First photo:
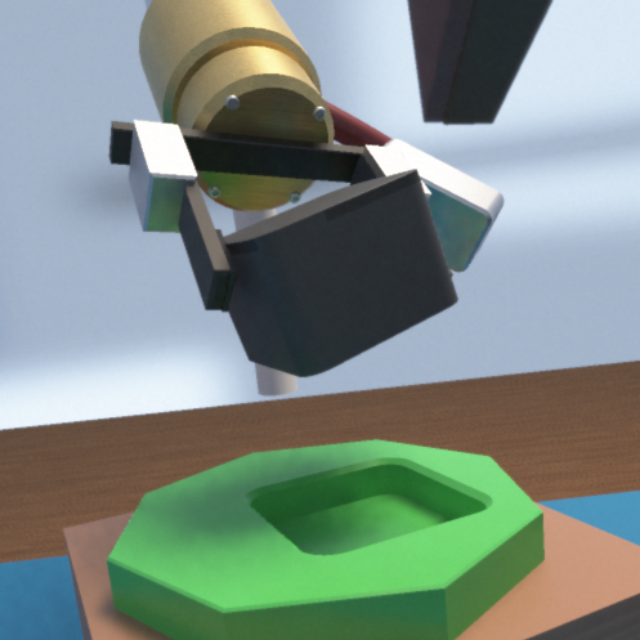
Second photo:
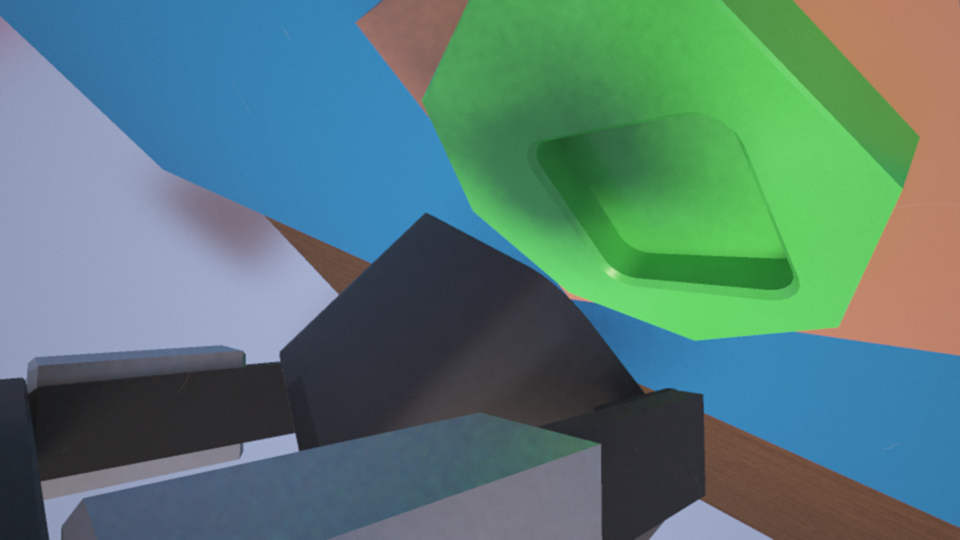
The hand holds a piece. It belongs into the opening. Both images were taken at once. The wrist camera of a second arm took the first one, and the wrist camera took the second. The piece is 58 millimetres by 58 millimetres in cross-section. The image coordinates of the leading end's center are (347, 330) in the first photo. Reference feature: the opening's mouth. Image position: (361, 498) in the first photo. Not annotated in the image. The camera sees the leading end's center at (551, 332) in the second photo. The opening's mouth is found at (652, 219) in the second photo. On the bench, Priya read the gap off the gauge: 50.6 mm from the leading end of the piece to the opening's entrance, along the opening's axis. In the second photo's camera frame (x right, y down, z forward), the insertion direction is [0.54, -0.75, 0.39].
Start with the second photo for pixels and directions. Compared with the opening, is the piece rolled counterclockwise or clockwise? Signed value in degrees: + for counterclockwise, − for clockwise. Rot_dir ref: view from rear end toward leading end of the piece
0

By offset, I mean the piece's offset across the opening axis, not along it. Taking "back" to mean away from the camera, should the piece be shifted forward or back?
back

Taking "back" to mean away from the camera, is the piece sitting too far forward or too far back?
too far forward

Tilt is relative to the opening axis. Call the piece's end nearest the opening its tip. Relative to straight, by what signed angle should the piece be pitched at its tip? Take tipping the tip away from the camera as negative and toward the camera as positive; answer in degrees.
-12°

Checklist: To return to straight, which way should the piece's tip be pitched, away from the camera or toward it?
The tip should be pitched 12° away from the camera.

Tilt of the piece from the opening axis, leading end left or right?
right

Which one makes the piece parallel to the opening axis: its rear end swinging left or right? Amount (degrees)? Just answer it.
right, 12°
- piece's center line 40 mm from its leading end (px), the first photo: (304, 214)
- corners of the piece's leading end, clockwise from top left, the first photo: (242, 359), (375, 294), (468, 298), (309, 380)
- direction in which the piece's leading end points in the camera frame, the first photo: [0.35, 0.89, 0.30]
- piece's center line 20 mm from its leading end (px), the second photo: (482, 405)
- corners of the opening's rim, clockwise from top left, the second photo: (522, 149), (720, 113), (799, 299), (613, 280)
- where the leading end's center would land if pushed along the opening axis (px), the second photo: (655, 165)
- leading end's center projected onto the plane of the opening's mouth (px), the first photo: (360, 476)
